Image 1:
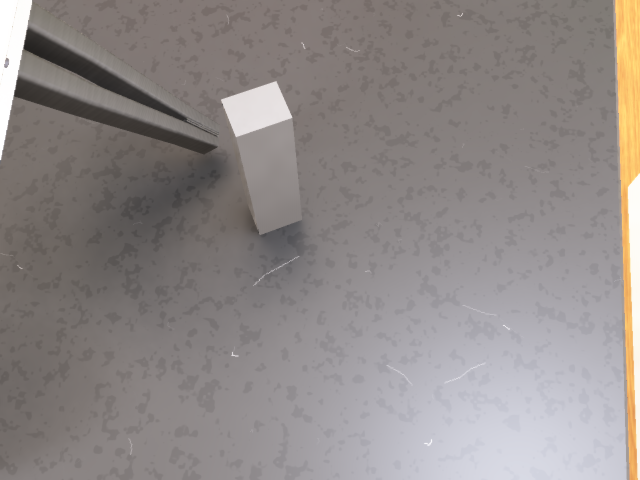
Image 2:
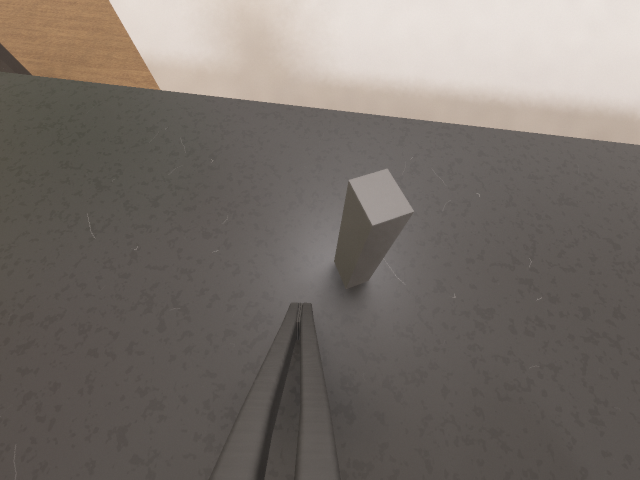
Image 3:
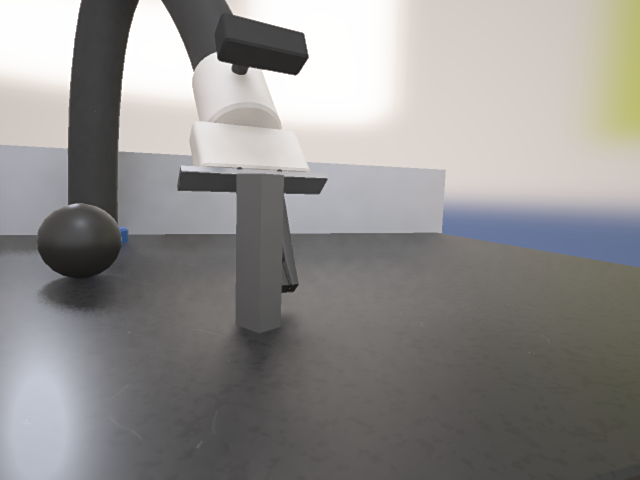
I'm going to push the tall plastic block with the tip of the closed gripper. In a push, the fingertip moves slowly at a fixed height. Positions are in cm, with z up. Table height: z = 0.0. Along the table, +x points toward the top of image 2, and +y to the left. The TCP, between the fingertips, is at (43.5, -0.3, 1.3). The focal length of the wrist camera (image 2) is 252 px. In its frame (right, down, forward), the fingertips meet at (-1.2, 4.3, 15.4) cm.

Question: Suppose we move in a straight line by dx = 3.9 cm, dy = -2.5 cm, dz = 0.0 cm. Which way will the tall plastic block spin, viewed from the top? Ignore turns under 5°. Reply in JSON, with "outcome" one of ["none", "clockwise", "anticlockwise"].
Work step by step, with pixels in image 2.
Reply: The push goes from (301, 311) to (339, 252).
In image 2, it goes mostly up.
The center of mass is at (361, 244). Projected to the push's height, it's at (353, 264).
The push's line passes left of the center of mass.
Pushing up, left of the center of mass, turns it clockwise.
Answer: {"outcome": "clockwise"}

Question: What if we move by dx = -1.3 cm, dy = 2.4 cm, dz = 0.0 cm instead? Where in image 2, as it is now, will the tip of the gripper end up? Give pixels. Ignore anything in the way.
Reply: (259, 333)
